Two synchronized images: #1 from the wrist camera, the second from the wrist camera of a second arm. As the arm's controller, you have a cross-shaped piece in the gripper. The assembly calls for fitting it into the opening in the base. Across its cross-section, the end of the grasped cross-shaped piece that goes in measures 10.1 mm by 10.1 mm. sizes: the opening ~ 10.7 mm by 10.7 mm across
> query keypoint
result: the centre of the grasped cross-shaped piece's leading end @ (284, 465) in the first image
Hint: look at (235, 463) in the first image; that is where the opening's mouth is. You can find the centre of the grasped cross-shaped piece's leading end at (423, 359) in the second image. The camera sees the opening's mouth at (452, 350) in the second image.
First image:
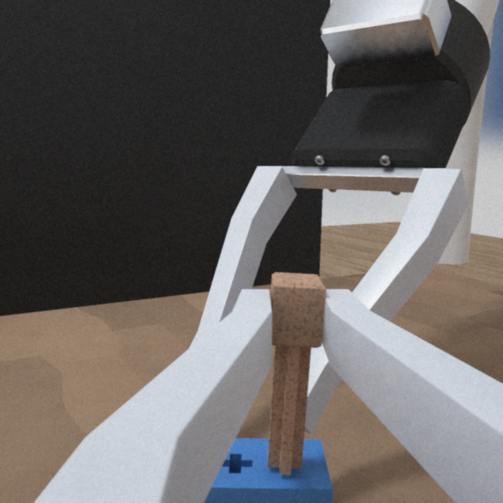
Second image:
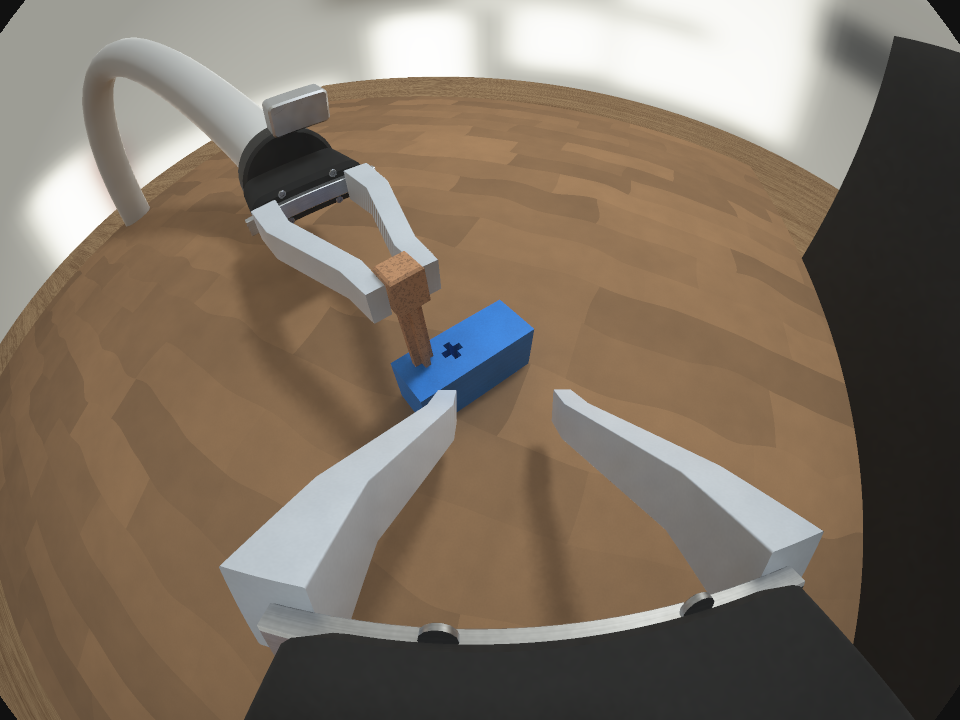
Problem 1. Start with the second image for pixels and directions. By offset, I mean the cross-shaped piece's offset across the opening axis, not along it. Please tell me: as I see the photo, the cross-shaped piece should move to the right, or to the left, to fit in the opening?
To the right
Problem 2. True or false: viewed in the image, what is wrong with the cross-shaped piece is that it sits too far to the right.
False
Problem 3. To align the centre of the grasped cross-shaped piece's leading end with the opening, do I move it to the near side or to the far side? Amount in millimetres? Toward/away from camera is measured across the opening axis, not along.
Far side, 3.9 mm
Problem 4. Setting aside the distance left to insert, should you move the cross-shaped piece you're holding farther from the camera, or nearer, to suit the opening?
Farther
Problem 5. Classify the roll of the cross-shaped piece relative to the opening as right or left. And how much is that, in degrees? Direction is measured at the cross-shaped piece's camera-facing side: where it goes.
0°
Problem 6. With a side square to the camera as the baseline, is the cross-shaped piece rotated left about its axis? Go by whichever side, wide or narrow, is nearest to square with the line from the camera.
No
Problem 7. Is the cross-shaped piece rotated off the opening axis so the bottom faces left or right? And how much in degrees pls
Right, 2°
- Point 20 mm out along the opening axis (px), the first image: (236, 402)
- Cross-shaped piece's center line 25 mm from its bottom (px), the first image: (290, 387)
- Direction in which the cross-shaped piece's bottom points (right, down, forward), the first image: [-0.06, 0.98, 0.18]
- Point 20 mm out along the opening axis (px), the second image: (449, 322)
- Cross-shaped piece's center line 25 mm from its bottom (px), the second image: (413, 325)
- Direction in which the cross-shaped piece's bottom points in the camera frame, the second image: [0.05, 0.56, 0.82]
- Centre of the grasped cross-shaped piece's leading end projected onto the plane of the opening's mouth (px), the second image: (423, 361)
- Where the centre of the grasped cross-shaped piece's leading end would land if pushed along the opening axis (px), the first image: (284, 469)
